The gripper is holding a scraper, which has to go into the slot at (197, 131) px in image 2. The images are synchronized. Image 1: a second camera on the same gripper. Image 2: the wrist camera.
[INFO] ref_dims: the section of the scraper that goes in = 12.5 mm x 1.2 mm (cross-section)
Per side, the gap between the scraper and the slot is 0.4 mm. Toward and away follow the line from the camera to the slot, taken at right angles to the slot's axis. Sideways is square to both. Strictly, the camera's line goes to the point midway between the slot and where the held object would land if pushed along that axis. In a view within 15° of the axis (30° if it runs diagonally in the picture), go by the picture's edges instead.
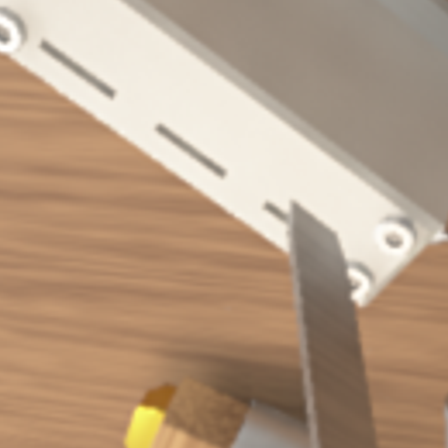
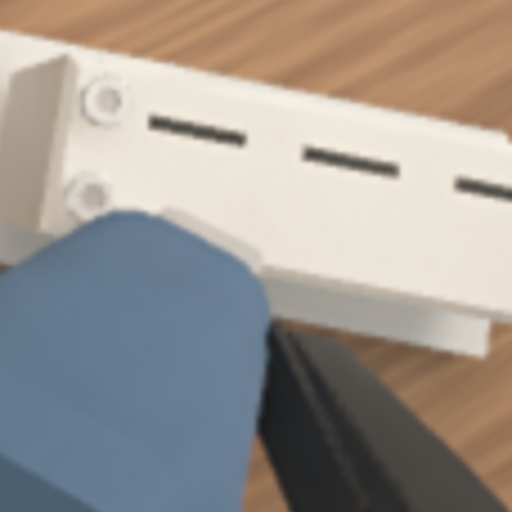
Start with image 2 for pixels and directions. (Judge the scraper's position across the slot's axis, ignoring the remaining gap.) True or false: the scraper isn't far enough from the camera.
True
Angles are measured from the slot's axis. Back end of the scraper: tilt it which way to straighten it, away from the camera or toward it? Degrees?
Away from the camera, 21°
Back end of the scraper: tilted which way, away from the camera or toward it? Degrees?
Toward the camera, 21°
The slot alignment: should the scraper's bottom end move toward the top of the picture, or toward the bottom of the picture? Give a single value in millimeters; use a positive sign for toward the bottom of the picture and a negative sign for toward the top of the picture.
-12
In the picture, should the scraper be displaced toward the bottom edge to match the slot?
No
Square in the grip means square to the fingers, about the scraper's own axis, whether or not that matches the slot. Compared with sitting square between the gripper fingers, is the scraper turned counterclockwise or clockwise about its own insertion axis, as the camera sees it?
Clockwise
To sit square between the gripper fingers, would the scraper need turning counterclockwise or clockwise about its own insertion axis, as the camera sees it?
Counterclockwise
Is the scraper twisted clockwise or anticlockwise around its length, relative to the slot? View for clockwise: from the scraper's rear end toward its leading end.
Clockwise
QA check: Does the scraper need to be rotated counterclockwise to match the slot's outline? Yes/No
Yes
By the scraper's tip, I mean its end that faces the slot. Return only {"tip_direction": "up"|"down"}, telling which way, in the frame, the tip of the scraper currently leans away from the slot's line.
{"tip_direction": "up"}
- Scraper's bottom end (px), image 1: (313, 217)
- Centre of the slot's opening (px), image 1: (297, 227)
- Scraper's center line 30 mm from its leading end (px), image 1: (334, 364)
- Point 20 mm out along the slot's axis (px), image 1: (261, 301)
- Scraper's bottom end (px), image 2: (216, 229)
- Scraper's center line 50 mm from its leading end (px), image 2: (180, 283)
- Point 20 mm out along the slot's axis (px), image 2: (247, 127)
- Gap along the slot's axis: 11 mm
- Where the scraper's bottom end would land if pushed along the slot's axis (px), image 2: (190, 225)
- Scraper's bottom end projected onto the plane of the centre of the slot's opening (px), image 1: (332, 178)
